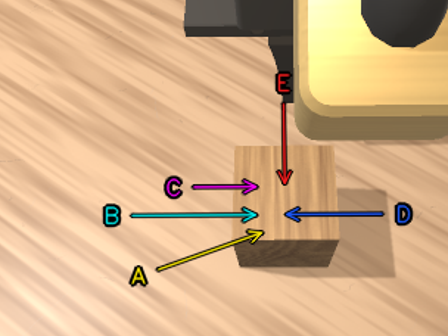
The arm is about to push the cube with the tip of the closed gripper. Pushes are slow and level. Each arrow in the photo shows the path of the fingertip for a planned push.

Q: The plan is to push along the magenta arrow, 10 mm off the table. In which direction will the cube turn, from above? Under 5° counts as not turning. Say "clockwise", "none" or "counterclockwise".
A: clockwise
